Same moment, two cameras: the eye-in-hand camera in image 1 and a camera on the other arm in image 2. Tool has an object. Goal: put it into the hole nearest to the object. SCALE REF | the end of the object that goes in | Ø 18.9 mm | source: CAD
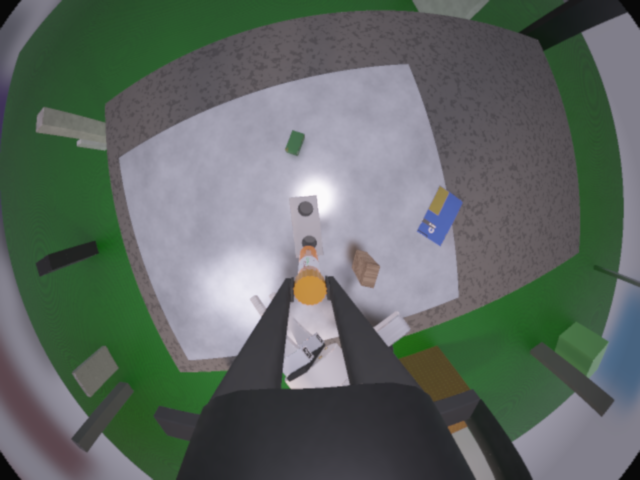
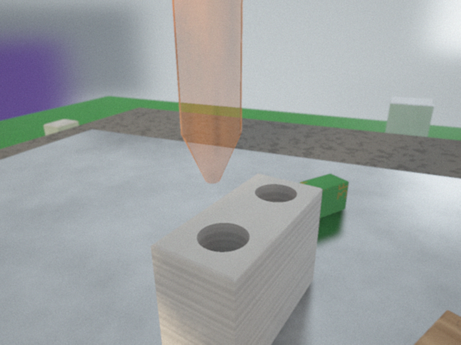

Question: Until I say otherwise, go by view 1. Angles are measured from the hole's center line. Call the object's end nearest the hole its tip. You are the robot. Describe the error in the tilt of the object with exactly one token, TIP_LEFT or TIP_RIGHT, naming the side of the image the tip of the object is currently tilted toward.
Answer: TIP_LEFT
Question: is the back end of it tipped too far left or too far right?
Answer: right
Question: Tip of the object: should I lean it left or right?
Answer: Right.
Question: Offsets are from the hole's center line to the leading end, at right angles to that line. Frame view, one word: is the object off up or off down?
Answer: down
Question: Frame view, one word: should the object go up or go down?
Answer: up
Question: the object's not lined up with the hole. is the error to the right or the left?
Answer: to the left
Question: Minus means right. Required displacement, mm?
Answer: -0.9 mm
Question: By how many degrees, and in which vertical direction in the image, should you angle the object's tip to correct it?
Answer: 1.7° down
